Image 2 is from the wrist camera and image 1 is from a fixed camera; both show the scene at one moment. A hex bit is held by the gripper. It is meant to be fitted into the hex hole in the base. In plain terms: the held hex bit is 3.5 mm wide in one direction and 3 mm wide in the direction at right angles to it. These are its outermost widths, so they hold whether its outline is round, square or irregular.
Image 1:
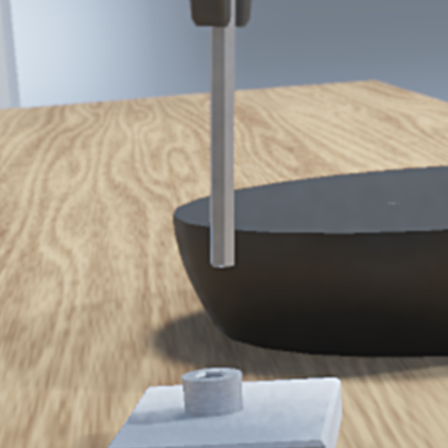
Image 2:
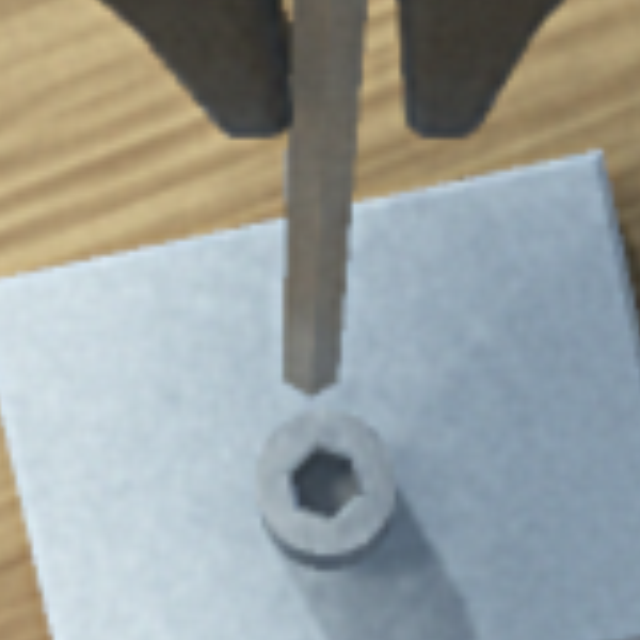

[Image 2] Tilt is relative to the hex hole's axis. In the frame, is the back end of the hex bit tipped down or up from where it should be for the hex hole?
up

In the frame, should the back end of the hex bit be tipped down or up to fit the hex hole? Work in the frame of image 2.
down

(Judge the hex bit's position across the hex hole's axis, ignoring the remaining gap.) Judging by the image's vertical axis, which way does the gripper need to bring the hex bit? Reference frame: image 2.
Down

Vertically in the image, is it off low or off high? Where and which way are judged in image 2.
High

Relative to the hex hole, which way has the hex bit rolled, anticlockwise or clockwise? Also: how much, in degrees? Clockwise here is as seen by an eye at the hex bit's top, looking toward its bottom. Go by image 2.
clockwise, 12.3 deg

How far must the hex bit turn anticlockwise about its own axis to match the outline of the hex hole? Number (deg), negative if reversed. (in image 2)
12.3

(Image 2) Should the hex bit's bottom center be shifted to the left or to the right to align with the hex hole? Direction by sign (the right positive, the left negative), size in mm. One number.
0.4

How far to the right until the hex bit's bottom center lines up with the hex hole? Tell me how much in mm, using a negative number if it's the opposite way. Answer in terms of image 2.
0.4

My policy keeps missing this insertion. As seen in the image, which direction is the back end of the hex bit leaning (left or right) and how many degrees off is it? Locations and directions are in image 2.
Right, 2.6 degrees

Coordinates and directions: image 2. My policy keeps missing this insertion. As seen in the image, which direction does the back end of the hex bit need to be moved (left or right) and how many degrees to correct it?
Left, 2.6 degrees
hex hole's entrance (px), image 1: x=211, y=374
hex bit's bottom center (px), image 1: x=222, y=264
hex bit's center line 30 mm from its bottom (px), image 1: x=222, y=48
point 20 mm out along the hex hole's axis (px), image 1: x=200, y=235
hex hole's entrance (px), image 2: x=325, y=481
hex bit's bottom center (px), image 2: x=310, y=367
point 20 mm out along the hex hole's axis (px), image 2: x=316, y=398
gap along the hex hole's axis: 15.7 mm
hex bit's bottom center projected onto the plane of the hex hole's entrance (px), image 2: x=317, y=435
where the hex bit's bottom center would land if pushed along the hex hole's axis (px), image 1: x=230, y=374
